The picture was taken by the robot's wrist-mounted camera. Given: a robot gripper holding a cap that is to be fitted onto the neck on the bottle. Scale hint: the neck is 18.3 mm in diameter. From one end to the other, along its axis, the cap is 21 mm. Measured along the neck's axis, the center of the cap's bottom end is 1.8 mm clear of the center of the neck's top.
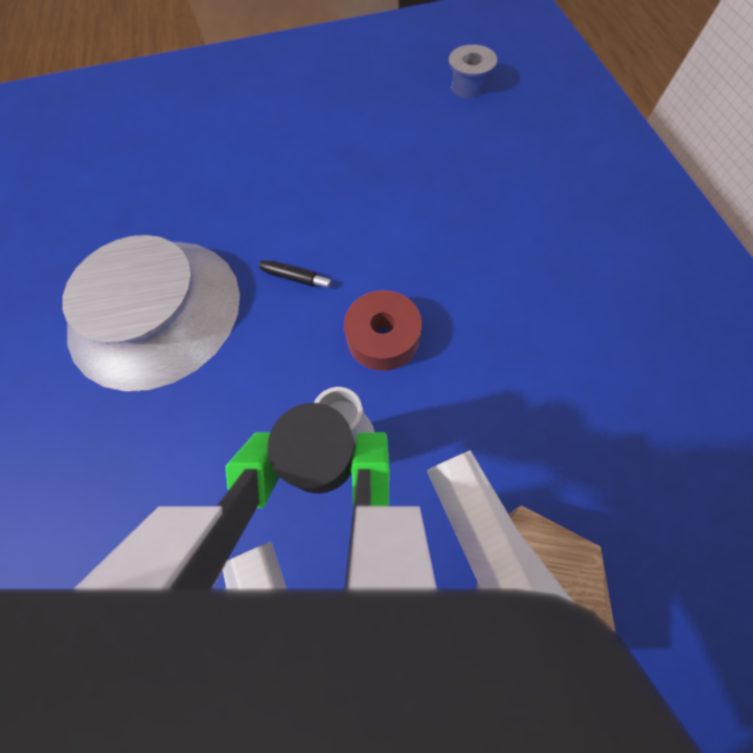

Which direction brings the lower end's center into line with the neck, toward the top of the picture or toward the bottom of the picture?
up
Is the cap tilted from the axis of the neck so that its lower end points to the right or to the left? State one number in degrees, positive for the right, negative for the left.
-2
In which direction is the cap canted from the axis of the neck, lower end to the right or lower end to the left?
left
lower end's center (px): (320, 455)
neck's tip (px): (337, 410)
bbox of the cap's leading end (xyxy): [283, 420, 356, 493]
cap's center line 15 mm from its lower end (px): (313, 447)
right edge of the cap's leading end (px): (356, 455)
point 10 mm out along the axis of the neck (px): (332, 401)
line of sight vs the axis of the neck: 19°
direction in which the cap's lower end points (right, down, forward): [0.00, 0.37, 0.93]
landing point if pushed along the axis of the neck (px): (321, 456)
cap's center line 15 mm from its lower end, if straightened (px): (311, 447)
